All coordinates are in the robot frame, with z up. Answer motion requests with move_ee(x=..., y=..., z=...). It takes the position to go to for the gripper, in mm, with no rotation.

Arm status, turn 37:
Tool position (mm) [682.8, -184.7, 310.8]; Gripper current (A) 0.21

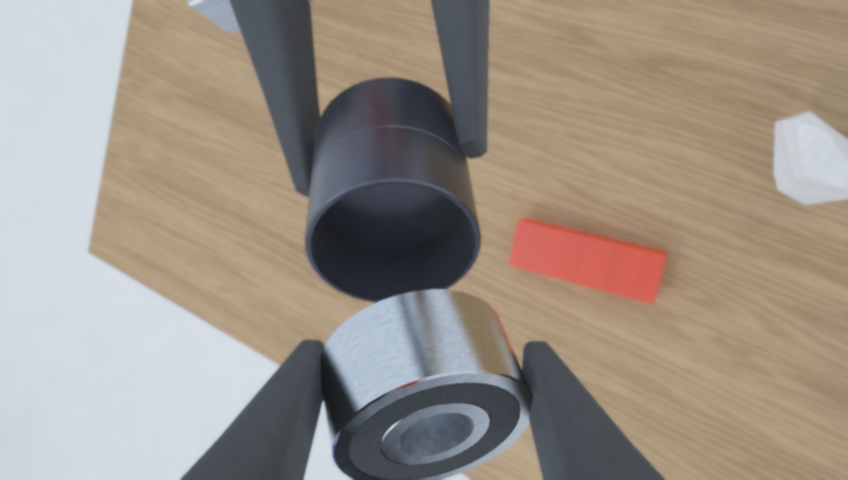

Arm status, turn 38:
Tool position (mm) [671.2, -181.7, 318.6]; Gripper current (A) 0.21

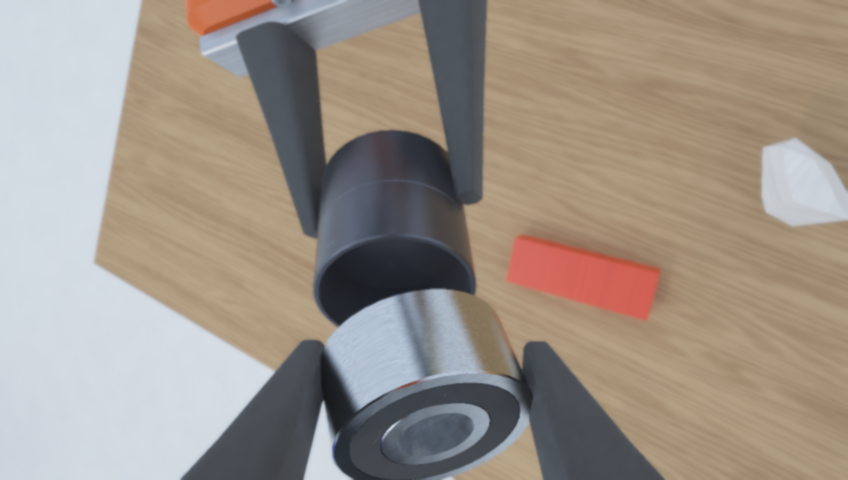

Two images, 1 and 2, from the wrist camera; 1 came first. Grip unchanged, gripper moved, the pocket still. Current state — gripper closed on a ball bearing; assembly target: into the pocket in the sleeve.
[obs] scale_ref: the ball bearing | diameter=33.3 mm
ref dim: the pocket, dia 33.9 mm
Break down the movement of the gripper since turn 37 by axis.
[-11.6, 3.0, 7.8]
